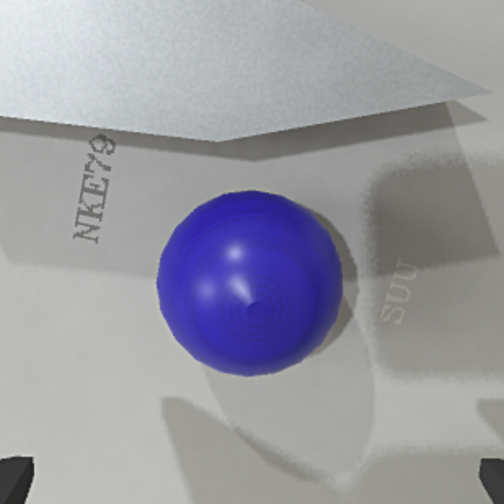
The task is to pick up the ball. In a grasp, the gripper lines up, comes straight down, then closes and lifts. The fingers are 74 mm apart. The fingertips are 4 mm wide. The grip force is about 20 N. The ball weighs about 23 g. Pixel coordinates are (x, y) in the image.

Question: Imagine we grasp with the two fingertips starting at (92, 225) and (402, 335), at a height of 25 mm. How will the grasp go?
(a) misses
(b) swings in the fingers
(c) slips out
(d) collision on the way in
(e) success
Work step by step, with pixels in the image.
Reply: Way in: clear.
The fingers overlap it by 17 mm from their tips.
Width at the pads: 40 mm
Once gripped, the pads press on it about 10° from head-on.
Weight: about 23 g
Center of mass: (249, 283), 1 mm horizontally from the middle of where it's gripped
The pads can hold that.
Answer: e
